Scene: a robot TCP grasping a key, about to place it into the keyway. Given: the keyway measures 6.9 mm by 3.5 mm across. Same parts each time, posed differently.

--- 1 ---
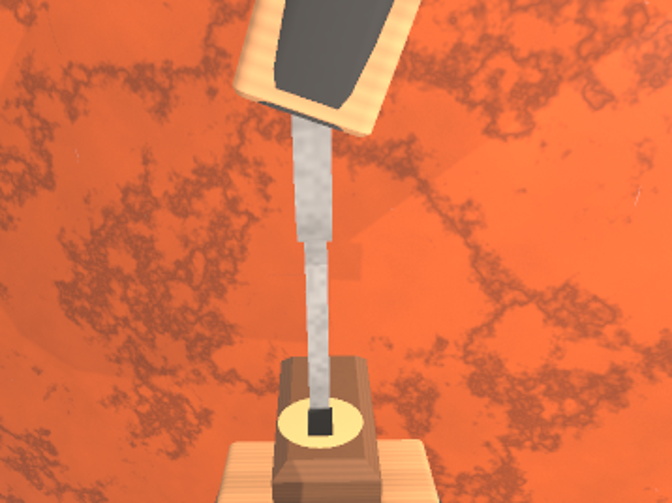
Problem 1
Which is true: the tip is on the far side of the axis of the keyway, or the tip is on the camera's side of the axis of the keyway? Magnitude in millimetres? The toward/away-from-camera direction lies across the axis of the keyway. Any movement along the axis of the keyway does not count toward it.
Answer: 0.0 mm

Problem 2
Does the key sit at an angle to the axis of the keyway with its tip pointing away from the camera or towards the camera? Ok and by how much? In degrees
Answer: 0°
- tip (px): (319, 404)
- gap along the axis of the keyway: 2.9 mm

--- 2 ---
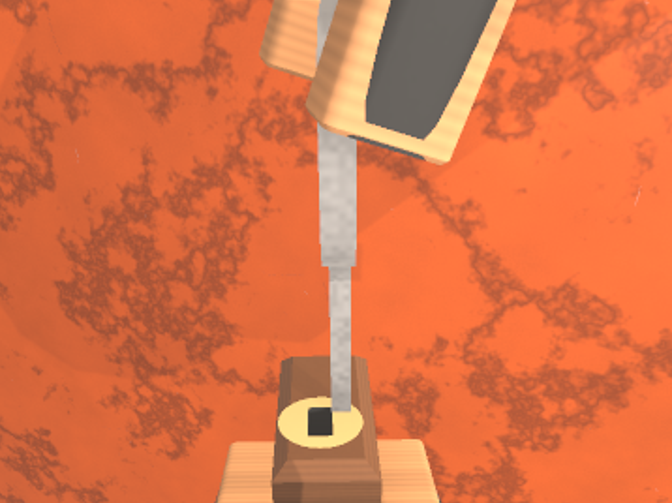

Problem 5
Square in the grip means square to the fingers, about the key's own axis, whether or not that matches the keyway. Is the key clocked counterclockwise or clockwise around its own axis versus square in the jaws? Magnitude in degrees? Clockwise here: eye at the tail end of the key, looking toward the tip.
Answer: clockwise, 13°

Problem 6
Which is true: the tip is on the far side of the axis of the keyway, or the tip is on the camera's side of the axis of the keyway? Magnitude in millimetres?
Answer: far side, 3.0 mm

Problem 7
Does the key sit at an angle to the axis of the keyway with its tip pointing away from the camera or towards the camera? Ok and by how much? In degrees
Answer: away, 4°
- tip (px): (341, 407)
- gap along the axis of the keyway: 0.2 mm

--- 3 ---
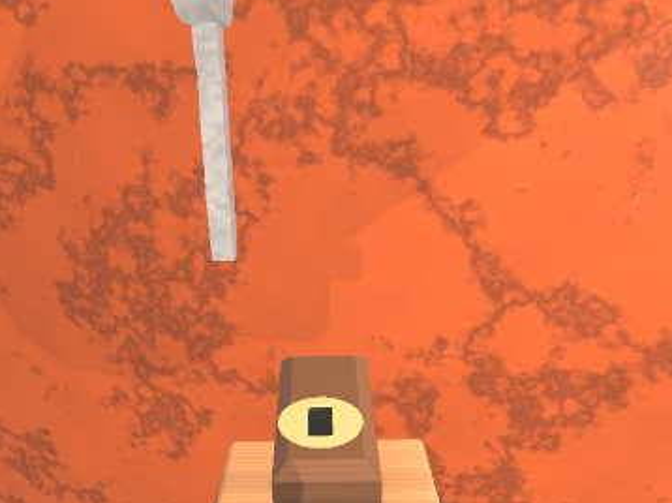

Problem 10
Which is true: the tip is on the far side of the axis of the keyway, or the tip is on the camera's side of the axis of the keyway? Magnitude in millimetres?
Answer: far side, 1.4 mm

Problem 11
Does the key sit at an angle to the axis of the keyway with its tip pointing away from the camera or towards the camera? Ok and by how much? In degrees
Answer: towards, 9°
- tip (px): (224, 259)
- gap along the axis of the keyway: 25.2 mm

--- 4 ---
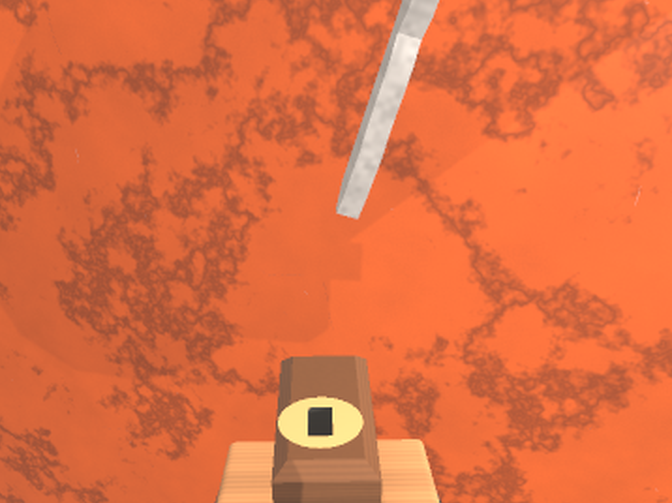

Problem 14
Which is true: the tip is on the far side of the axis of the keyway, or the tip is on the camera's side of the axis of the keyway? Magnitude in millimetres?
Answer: far side, 2.6 mm

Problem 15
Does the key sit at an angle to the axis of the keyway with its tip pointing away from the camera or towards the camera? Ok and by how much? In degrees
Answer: away, 2°
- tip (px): (346, 213)
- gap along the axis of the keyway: 30.1 mm
